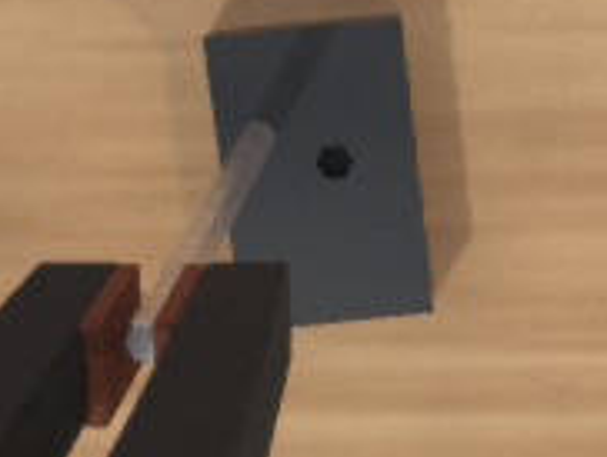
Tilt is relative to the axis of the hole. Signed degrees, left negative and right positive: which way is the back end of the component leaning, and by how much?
-2.5°

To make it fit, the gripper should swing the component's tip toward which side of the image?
Left

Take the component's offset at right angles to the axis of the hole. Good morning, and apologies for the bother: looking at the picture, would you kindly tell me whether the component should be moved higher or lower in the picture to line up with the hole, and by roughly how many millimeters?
Lower, by 3.6 mm

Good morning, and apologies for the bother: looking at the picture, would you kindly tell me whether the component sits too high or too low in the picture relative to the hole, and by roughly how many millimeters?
Too high, by 3.6 mm

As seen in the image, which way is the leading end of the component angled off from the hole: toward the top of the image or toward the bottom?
top

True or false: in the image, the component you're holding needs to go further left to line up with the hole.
False

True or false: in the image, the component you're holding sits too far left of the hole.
True
